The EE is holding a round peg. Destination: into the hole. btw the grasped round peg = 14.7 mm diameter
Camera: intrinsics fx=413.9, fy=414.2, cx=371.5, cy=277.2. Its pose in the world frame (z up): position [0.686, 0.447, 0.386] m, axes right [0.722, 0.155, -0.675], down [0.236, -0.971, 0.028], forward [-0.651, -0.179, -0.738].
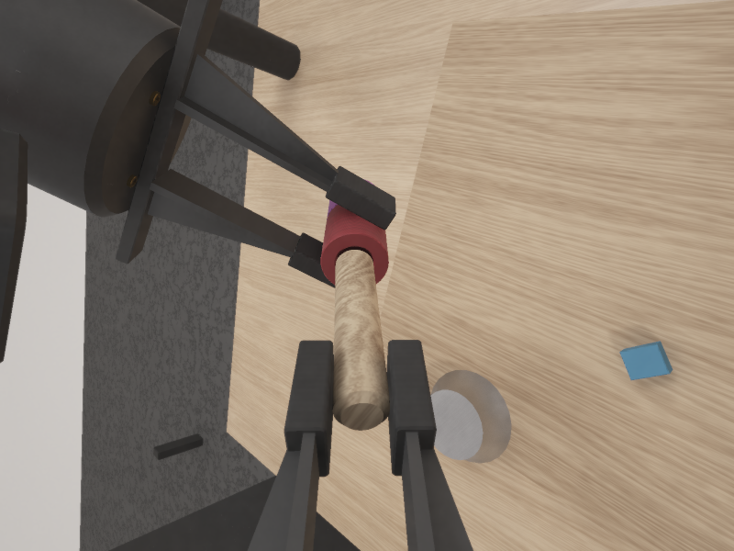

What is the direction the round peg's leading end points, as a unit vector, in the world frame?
[-0.71, 0.39, -0.58]
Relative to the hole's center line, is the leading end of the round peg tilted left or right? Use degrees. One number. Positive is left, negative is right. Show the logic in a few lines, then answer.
Leading end at (354, 263)
50 mm back along its center line: (359, 355)
If it were straight, that would be at (352, 355)
The difference has a component of 6.8 px right
At about 3.44 px/mm, that's 6.8 / 3.44 = 2.0 mm
Its rear end leans asin(2.0 / 50) = 2° that way, so its leading end points left
Answer: 2
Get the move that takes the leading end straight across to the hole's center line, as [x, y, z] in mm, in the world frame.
[-0.3, -1.7, -0.8]
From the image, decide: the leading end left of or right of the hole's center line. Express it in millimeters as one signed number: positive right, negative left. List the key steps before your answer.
Leading end at (354, 263), hole at (354, 263)
Gap along the axis ≈ 2.9 mm
Pushed straight in, it lands at (354, 259)
Its miss has a component of 0.4 px left
Scale that way ≈ 2.52 px/mm
Offset = 0.4 / 2.52 = 0.2 mm
Answer: -0.2
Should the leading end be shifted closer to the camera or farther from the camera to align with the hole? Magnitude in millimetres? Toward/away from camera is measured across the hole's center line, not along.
Farther, 1.9 mm
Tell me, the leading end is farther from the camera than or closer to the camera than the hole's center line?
Closer
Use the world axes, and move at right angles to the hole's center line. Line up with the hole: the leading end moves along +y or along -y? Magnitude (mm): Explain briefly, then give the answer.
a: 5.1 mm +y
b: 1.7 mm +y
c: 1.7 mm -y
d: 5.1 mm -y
Move right ≈ 0.1 mm, along [0.70, 0.13, -0.70]
Move farther from the camera ≈ 1.9 mm, along [-0.20, -0.91, -0.36]
y: 0.1 × 0.13 + 1.9 × -0.91 = -1.7 mm
Answer: c
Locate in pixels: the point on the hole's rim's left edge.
(336, 263)
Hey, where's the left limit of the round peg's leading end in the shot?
(340, 263)
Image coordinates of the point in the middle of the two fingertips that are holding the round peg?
(360, 363)
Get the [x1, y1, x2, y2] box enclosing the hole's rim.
[336, 247, 373, 278]
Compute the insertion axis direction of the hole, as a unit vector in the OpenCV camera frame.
[-0.02, -0.56, 0.83]
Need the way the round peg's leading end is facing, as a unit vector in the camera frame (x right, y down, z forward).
[-0.06, -0.56, 0.83]
